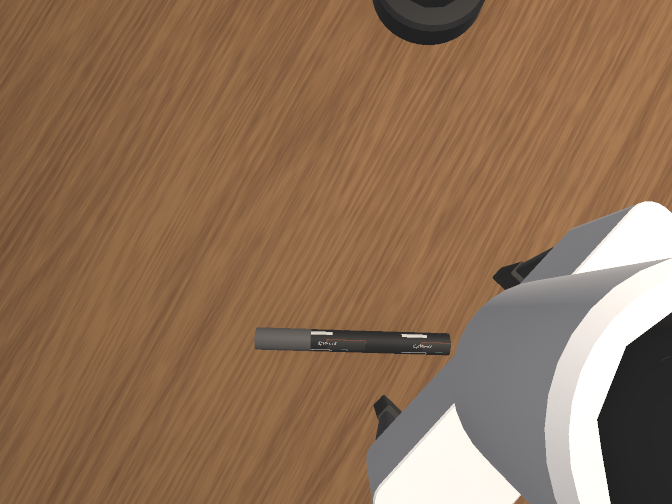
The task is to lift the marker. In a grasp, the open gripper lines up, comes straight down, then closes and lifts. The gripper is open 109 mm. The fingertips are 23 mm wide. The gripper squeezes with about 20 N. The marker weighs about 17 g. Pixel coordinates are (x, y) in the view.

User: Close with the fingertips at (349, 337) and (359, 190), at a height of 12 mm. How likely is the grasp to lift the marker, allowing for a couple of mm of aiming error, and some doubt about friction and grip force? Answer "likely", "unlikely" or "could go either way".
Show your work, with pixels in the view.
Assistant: Way in: a finger hits the marker at (366, 342).
Answer: unlikely
